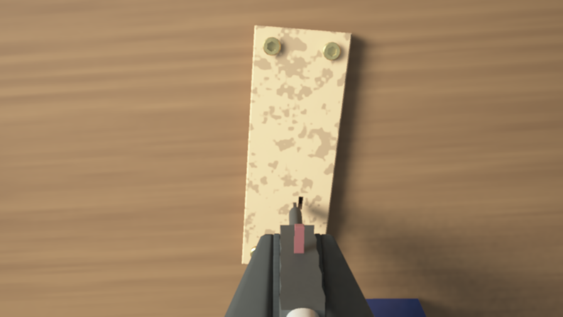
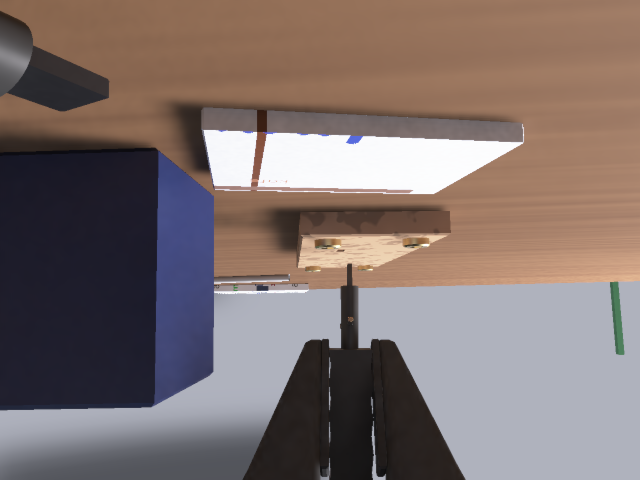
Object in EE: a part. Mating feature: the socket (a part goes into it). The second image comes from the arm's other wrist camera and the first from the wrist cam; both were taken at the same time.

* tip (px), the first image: [294, 207]
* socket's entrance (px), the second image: [340, 250]
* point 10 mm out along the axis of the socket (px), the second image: [341, 292]
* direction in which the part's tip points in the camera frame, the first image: [0.00, -0.36, 0.93]

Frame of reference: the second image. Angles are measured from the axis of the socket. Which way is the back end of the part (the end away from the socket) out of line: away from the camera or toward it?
Toward it

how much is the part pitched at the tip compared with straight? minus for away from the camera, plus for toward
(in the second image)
-2°
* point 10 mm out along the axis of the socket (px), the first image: [301, 216]

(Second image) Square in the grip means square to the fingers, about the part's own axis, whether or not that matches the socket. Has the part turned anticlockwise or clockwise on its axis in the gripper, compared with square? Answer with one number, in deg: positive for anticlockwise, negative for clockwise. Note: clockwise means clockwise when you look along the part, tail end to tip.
0
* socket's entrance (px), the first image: [300, 203]

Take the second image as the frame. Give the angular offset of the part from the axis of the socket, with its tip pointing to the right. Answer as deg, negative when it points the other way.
1

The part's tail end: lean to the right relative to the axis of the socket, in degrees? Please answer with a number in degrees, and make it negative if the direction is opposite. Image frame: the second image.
-1

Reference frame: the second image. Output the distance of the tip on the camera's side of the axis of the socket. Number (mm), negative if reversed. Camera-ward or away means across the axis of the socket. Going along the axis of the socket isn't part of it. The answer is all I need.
0.1
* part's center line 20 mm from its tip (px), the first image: [296, 240]
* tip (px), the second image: [349, 264]
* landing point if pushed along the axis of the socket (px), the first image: [294, 203]
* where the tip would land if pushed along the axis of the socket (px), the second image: [349, 250]
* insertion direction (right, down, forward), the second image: [-0.02, -0.99, 0.11]

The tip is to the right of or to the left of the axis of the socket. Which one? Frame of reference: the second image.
right

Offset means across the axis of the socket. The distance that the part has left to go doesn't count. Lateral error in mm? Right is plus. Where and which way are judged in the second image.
2.0 mm
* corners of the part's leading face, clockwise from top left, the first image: [293, 201], [296, 201], [296, 213], [293, 213]
